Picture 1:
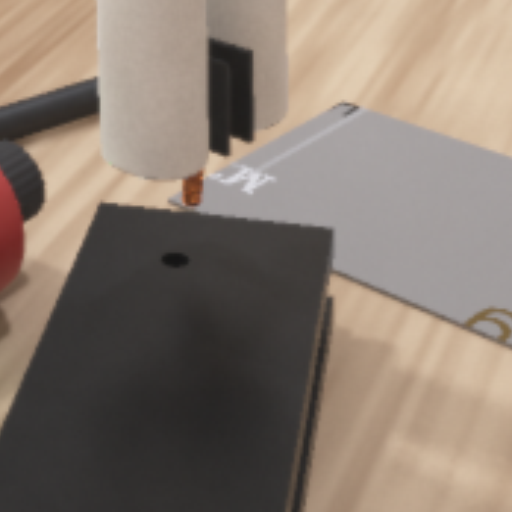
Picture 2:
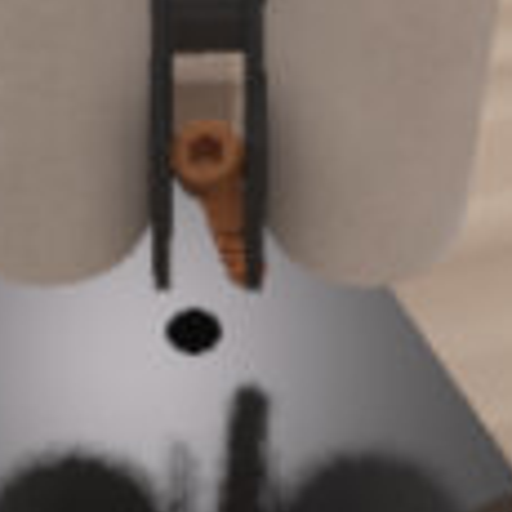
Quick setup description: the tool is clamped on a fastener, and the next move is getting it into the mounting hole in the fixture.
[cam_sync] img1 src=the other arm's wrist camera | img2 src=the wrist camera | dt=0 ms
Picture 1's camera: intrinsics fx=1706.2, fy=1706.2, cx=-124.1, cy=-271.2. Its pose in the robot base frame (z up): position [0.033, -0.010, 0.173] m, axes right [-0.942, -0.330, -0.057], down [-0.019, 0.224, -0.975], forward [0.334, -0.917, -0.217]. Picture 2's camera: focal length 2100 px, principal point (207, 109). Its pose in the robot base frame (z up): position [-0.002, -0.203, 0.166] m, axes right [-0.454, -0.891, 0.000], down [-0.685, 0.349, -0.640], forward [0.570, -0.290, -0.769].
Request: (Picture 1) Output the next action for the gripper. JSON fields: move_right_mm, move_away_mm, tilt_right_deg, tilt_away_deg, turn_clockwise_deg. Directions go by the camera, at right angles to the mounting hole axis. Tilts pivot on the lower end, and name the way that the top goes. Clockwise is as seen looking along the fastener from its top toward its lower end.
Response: {"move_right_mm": -2.6, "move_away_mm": -2.8, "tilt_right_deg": -4, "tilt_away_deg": 15, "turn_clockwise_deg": 0}
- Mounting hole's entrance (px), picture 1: (175, 259)
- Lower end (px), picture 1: (191, 200)
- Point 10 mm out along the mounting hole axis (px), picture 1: (174, 198)
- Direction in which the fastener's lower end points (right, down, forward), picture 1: [0.02, 0.89, 0.46]
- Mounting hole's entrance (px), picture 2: (193, 331)
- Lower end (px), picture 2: (247, 269)
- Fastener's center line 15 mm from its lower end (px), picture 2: (214, 177)
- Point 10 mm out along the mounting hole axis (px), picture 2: (193, 250)
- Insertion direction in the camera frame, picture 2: [0.00, 0.64, 0.77]
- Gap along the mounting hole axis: 8.2 mm
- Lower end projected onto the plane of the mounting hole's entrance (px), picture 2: (245, 335)
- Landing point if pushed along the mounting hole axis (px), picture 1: (192, 250)
